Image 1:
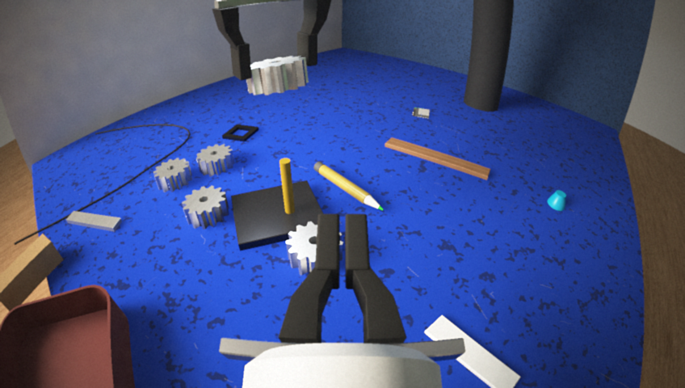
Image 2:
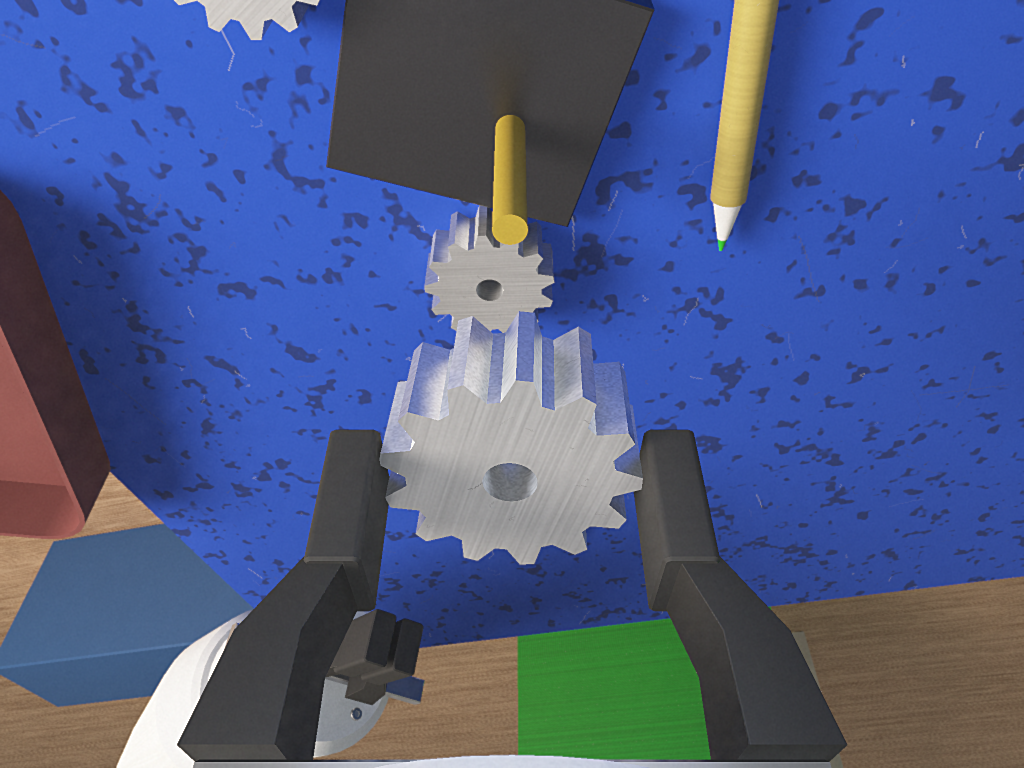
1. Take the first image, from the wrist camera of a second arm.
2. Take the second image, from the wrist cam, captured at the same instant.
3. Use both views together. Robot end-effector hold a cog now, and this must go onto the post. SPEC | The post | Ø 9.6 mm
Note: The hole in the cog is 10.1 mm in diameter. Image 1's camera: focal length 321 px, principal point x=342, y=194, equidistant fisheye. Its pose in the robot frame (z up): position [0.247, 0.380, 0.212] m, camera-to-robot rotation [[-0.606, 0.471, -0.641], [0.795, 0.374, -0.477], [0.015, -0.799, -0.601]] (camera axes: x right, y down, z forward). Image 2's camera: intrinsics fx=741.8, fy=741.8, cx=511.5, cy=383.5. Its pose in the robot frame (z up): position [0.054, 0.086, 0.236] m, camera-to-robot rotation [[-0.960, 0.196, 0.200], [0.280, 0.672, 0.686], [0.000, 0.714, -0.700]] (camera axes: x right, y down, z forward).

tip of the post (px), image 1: x=284, y=160
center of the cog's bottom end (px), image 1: x=278, y=86
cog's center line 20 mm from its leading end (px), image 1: x=274, y=62
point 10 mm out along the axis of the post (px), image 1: x=283, y=150
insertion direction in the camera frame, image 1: [-0.01, 0.80, 0.60]
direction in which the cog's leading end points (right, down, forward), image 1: [0.08, 0.84, 0.54]
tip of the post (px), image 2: x=510, y=229
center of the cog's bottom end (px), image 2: x=513, y=409
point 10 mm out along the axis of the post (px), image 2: x=509, y=251
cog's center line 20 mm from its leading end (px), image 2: x=510, y=481
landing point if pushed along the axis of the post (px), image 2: x=513, y=222
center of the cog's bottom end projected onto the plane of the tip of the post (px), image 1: x=284, y=159
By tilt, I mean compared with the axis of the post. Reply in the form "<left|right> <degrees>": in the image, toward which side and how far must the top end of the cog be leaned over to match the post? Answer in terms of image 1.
right 5
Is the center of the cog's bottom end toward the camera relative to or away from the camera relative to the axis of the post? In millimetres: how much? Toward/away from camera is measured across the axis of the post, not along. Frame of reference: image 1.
away, 2 mm
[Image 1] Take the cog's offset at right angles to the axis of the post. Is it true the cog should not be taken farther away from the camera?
Yes
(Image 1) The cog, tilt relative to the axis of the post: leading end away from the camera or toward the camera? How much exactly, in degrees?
toward, 5 degrees
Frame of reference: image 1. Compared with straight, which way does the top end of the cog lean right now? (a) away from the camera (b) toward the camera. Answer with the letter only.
a
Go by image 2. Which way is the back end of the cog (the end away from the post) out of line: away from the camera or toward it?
Toward it
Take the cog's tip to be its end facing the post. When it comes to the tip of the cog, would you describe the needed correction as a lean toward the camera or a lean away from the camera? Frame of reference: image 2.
Toward
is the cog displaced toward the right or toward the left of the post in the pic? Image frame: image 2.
toward the right
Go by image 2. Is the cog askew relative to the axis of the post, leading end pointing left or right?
right
